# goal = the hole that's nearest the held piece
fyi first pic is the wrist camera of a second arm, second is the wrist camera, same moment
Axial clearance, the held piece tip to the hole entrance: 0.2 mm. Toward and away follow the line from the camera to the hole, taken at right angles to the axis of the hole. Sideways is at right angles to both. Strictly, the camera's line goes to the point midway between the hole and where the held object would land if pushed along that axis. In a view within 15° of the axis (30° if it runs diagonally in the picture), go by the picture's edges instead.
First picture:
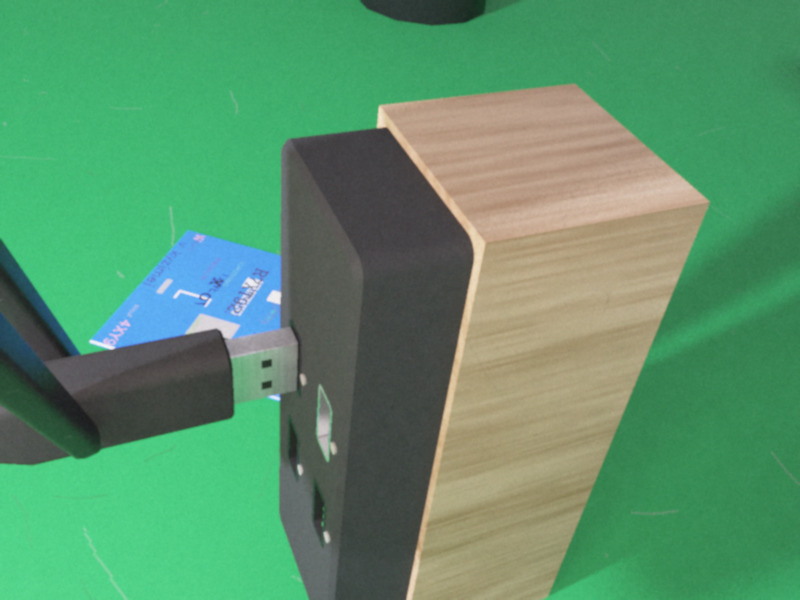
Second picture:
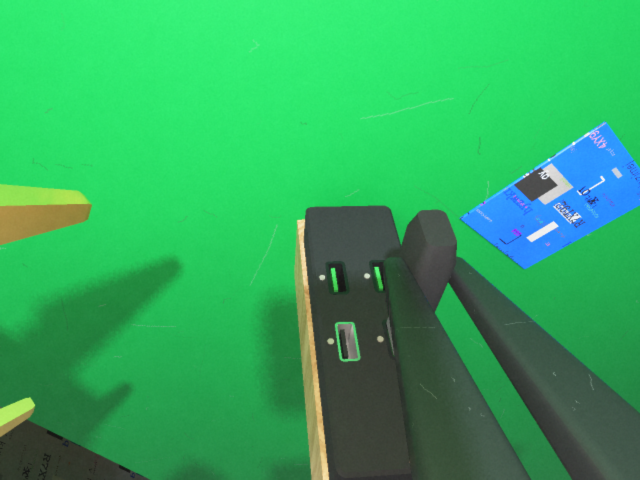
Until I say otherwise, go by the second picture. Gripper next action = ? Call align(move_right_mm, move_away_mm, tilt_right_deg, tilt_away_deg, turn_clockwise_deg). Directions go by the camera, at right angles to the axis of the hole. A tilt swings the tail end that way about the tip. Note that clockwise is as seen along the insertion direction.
align(0.0, 0.0, 0, 0, 0)
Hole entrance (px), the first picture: [295, 358]
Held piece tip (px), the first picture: [294, 358]
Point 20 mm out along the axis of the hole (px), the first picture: [181, 383]
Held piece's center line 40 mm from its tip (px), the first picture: [53, 410]
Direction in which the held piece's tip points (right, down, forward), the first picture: [0.92, -0.18, 0.35]
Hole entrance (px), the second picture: [396, 338]
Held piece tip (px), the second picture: [396, 338]
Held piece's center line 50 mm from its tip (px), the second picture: [436, 229]
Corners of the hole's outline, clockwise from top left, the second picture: [385, 322], [400, 321], [408, 356], [392, 356]
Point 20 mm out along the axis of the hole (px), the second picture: [409, 301]
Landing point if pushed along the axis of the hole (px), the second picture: [396, 338]
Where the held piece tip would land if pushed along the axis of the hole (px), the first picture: [295, 358]
